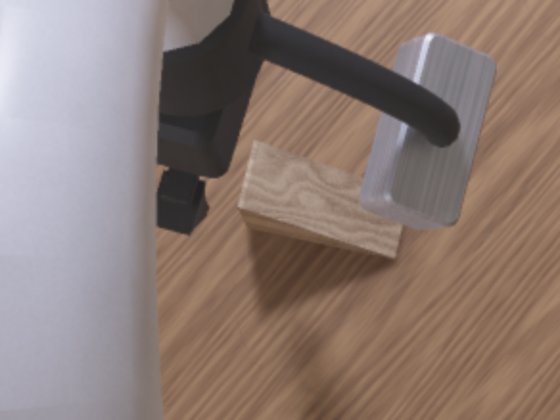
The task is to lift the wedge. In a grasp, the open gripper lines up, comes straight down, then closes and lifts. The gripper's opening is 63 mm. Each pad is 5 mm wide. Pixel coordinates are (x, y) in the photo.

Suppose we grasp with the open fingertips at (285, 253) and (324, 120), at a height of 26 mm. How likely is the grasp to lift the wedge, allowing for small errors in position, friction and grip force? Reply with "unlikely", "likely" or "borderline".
likely
